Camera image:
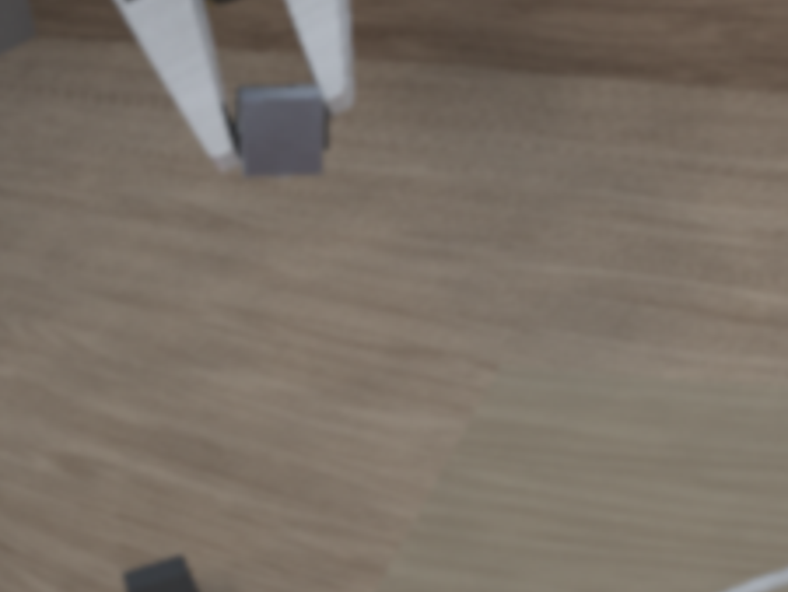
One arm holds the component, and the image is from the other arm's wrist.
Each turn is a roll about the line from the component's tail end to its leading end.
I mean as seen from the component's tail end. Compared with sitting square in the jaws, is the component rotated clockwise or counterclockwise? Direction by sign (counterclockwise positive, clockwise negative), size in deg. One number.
26
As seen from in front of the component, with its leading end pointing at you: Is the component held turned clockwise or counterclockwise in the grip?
Clockwise
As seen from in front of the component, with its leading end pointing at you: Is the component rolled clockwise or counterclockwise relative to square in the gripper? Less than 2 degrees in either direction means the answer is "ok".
Clockwise
